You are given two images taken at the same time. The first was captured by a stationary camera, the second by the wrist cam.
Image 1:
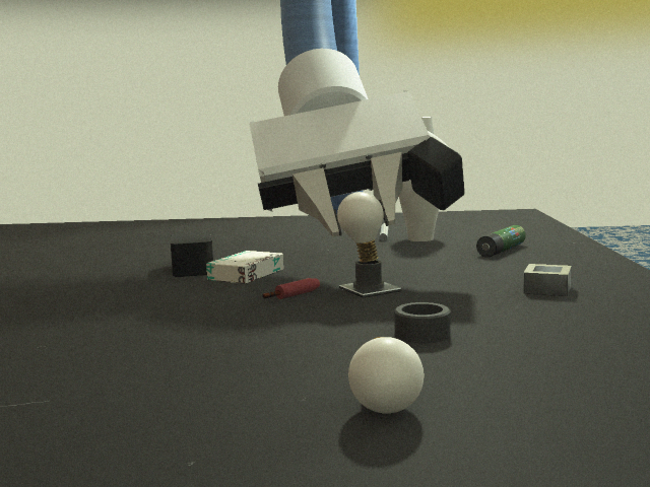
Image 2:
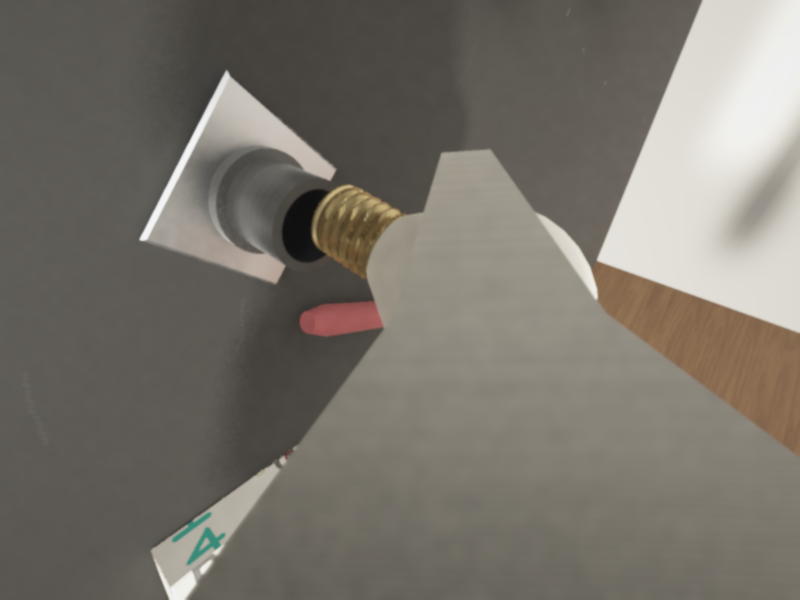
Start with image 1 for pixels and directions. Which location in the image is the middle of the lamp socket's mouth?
(368, 262)

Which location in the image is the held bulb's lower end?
(368, 259)

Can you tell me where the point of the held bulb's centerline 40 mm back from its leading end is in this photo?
(358, 204)

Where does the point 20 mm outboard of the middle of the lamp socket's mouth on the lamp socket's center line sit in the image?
(367, 234)

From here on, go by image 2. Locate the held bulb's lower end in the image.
(337, 218)

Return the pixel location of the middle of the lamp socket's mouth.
(314, 227)

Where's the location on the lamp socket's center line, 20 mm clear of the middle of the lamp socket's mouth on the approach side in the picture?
(393, 266)

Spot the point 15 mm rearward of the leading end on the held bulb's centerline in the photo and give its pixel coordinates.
(397, 254)

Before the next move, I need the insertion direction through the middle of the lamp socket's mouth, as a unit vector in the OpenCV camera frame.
[-0.76, -0.42, 0.49]

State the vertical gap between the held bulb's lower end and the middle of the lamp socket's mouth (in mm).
2.4 mm

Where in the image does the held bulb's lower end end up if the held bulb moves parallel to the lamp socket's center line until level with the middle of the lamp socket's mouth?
(328, 214)

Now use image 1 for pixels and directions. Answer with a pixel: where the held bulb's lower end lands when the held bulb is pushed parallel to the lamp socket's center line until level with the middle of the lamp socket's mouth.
(368, 263)

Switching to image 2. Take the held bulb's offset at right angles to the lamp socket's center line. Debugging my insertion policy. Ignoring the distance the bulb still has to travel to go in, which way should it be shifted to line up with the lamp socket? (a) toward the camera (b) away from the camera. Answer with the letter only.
a

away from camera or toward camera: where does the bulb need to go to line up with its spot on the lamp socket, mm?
toward camera, 1.9 mm

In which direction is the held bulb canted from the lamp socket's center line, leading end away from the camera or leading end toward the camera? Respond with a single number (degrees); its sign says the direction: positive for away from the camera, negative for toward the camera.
-8

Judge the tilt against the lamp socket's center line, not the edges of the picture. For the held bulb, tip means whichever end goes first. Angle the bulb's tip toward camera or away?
away

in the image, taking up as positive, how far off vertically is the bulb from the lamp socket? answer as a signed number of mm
+3.4 mm

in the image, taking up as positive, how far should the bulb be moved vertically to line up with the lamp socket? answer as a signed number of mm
-3.4 mm

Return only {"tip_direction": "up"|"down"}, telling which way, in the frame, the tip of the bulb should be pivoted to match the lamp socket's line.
{"tip_direction": "down"}

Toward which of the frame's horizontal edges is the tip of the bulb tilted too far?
Toward the top edge
